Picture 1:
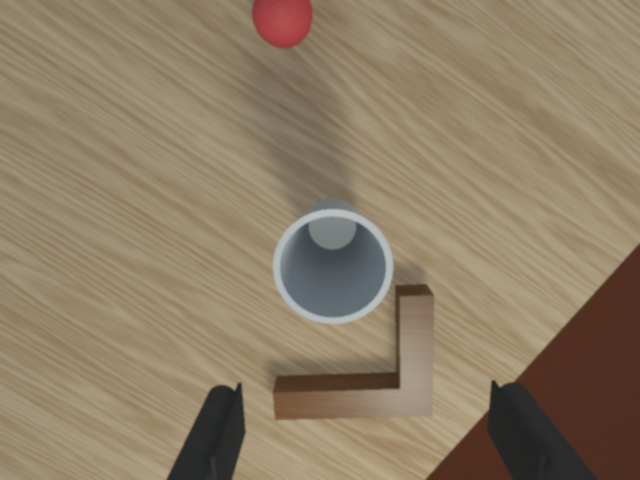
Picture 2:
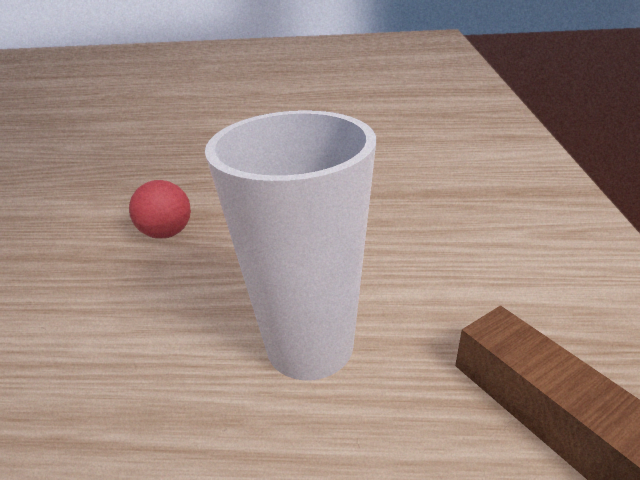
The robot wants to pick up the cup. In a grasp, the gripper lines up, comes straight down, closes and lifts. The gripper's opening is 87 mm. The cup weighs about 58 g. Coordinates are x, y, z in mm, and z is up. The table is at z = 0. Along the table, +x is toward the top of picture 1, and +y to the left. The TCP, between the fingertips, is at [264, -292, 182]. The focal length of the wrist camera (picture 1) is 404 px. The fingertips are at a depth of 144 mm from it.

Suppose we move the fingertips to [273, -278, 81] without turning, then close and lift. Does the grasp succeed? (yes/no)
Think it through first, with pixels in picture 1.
Open fingertips: [255, 285] and [401, 283]
Their height above the table: 81 mm
Way in: clear.
The fingers overlap it by 28 mm from their tips.
Width at the pads: 57 mm
Once gripped, the pads press on it about 20° from head-on.
Weight: about 58 g
Center of mass: [332, 242], 20 mm horizontally from the middle of where it's gripped
The pads can hold that.
Answer: yes

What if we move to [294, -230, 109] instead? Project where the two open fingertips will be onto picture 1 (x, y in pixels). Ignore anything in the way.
[152, 265] and [319, 262]

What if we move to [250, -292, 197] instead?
[236, 474] and [501, 474]

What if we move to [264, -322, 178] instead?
[328, 401] and [569, 399]

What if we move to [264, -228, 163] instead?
[98, 374] and [309, 372]

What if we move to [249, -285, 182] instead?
[226, 442] and [464, 441]

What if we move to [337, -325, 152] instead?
[336, 194] and [565, 188]
